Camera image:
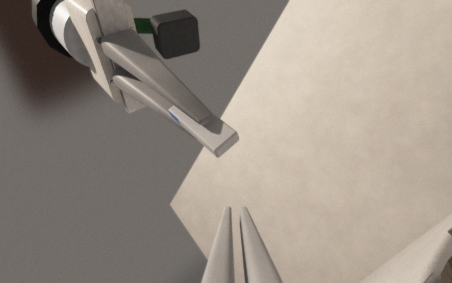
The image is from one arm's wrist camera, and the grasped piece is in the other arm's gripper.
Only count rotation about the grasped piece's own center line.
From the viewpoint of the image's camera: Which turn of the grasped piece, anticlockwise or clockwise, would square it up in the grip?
clockwise
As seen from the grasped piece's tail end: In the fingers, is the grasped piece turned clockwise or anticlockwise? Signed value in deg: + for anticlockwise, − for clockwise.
-17
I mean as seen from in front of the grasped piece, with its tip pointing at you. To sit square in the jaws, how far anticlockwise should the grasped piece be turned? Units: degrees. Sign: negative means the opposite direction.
-17
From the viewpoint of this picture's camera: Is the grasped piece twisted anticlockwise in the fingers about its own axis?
yes
